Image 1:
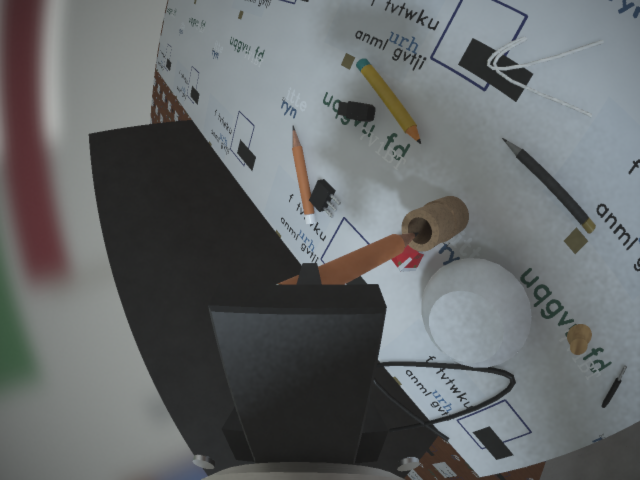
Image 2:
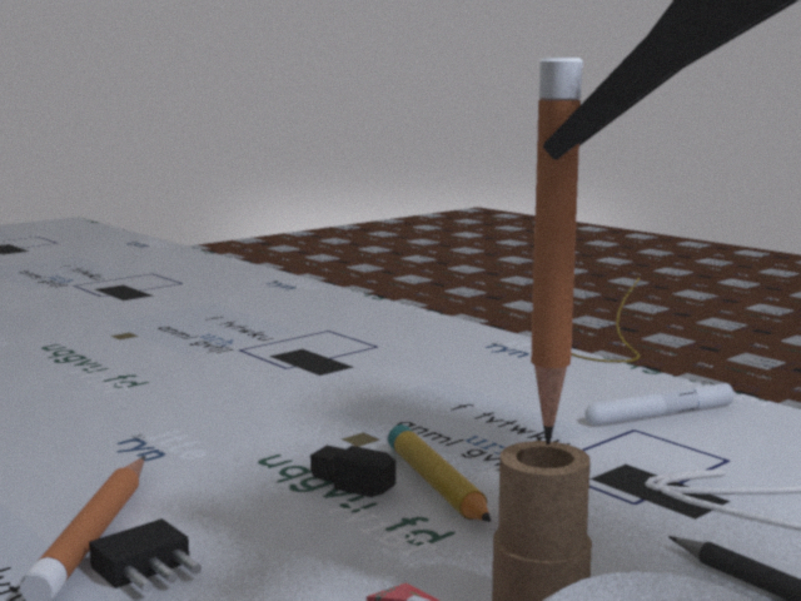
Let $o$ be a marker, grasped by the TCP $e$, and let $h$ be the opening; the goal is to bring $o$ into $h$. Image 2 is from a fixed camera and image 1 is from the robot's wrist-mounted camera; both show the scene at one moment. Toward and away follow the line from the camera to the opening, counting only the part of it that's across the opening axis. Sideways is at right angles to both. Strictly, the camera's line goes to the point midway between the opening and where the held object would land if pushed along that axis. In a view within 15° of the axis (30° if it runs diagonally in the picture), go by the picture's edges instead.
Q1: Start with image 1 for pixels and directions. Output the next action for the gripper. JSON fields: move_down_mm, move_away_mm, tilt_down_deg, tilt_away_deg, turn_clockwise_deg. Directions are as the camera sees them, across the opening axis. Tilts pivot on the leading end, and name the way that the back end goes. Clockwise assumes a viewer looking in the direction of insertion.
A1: {"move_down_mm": -0.9, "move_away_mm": 0.7, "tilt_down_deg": 0, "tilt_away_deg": 0, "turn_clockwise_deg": 0}
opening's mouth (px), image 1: [419, 230]
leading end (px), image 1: [417, 233]
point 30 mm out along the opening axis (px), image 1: [401, 240]
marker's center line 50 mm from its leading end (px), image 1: [383, 250]
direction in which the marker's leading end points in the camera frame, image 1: [0.72, -0.26, 0.64]
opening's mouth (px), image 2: [544, 457]
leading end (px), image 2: [548, 444]
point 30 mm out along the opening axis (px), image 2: [547, 385]
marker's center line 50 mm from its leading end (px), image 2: [552, 322]
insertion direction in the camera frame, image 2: [0.00, 0.97, 0.23]
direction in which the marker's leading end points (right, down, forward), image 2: [0.00, 0.97, 0.23]
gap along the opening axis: 5.6 mm
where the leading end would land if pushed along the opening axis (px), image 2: [547, 457]
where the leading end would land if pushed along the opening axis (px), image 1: [420, 231]
